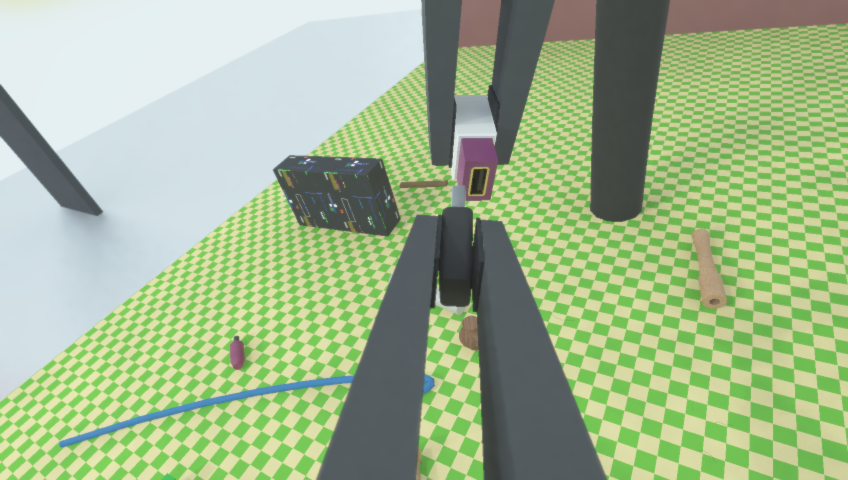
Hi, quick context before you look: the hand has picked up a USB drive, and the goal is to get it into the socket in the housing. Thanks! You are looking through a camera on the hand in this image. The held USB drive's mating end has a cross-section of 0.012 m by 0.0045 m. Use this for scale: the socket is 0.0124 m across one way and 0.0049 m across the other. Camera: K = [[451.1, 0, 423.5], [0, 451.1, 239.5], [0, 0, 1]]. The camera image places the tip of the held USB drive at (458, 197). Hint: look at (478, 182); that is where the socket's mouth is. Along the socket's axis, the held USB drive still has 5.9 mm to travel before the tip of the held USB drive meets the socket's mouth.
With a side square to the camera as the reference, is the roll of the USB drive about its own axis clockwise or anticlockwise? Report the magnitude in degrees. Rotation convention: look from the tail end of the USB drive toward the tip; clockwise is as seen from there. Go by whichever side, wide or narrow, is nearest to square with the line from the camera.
Anticlockwise, 2°
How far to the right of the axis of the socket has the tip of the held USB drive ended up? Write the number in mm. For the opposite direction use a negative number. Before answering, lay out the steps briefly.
Tip at (458, 197), socket at (478, 182)
Gap along the axis ≈ 5.9 mm
Pushed straight in, it lands at (457, 186)
Its miss has a component of 21.7 px to the left
Scale that way ≈ 2.8 px/mm
Offset = 21.7 / 2.8 = 7.8 mm
Answer: -7.8
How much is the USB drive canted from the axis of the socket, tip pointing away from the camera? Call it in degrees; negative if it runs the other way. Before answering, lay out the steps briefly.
Tip at (458, 197)
30 mm back along its center line: (455, 264)
If it were straight, that would be at (469, 265)
The difference has a component of 2.1 px nearer to the camera
At about 1.94 px/mm, that's 2.1 / 1.94 = 1.1 mm
Its tail end leans asin(1.1 / 30) = 2° that way, so its tip points further from the camera
Answer: 2
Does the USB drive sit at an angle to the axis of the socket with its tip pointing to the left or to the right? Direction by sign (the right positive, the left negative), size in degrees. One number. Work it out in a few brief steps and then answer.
Tip at (458, 197)
30 mm back along its center line: (455, 264)
If it were straight, that would be at (469, 265)
The difference has a component of 12.9 px to the left
At about 3.25 px/mm, that's 12.9 / 3.25 = 4.0 mm
Its tail end leans asin(4.0 / 30) = 8° that way, so its tip points to the right
Answer: 8
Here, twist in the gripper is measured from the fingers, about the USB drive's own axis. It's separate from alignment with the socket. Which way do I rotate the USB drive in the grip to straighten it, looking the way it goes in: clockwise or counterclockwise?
clockwise
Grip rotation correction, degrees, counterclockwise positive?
-5°
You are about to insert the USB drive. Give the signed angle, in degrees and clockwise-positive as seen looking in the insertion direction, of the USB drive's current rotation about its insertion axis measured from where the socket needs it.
-5°
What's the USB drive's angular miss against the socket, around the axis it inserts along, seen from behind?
5 degrees counterclockwise
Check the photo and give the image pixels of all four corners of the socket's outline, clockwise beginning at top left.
(473, 168), (487, 168), (482, 194), (469, 194)
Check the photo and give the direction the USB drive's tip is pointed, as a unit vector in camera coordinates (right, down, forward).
[0.08, -0.75, 0.65]
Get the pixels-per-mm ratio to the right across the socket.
2.8
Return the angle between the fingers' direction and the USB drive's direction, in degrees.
20°
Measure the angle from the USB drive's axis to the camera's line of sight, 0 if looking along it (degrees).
43°
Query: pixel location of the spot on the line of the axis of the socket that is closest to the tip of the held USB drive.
(480, 193)
